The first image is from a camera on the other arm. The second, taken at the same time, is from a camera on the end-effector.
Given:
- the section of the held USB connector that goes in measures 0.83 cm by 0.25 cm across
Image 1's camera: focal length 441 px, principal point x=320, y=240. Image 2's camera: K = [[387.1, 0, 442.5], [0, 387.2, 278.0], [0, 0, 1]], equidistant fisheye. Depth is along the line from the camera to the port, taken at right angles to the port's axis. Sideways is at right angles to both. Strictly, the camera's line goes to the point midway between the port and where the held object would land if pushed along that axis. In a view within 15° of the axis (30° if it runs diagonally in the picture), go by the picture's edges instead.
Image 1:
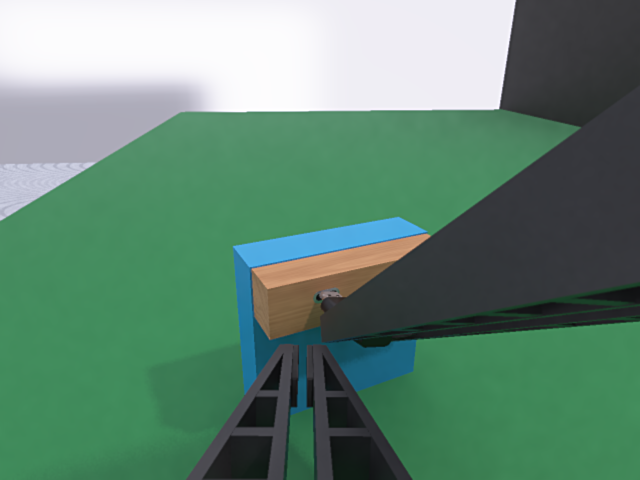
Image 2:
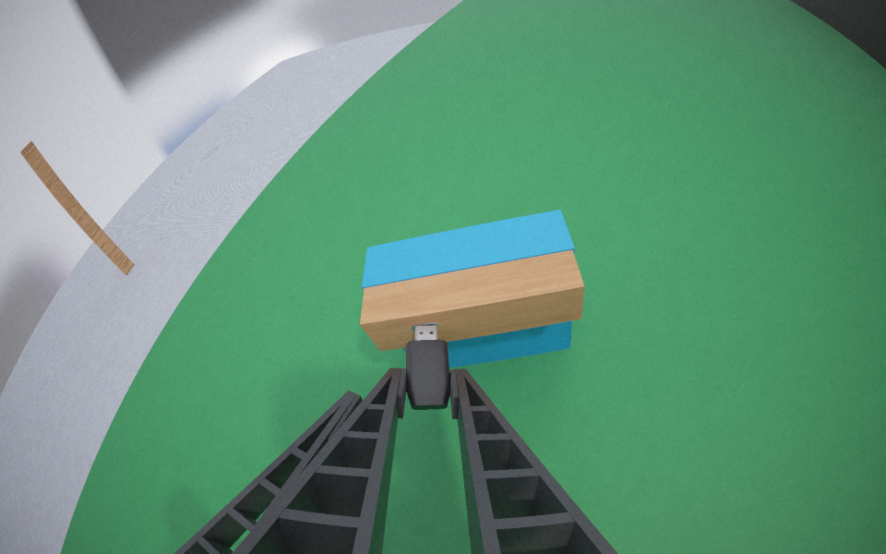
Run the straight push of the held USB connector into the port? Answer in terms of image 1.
No. Swing the held USB connector's rear end 2.0 degrees nearer to the camera, pivoting on its tip. Turn it 16.3 degrees anticlockwise, as seen from its rear end. Move the held USB connector 0.8 mm toward the bottom of the picture. Then push it straight in.
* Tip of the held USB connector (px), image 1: x=328, y=294
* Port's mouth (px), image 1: x=326, y=295
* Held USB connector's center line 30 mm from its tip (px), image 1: x=374, y=338
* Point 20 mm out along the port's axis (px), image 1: x=353, y=322
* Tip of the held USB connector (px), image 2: x=426, y=327
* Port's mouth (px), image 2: x=424, y=327
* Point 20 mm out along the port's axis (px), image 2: x=424, y=375
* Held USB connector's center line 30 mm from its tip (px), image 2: x=429, y=403
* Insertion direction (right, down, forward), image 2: [-0.03, -0.77, 0.64]
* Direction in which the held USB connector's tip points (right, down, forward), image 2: [-0.06, -0.78, 0.63]
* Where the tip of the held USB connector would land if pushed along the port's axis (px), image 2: x=426, y=326
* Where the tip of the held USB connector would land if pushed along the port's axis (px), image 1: x=328, y=293
